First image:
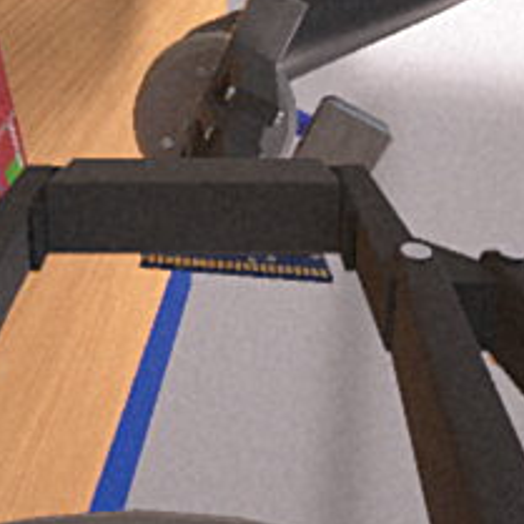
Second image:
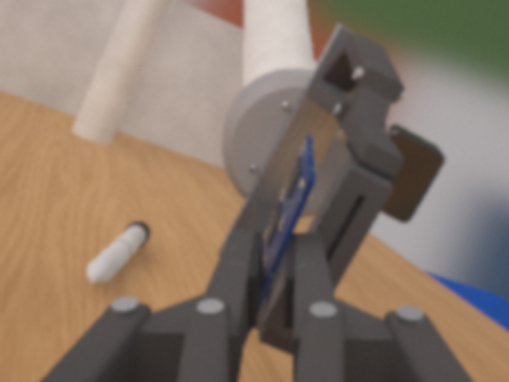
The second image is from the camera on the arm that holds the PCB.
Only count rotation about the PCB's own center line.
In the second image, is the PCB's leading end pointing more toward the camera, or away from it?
away
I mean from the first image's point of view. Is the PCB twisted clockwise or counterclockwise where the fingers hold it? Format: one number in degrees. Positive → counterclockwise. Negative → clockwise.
21
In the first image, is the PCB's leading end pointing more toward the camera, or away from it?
toward
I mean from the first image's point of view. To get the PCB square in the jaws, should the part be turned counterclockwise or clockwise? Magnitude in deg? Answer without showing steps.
clockwise, 21°
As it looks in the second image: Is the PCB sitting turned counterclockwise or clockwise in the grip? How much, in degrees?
clockwise, 21°
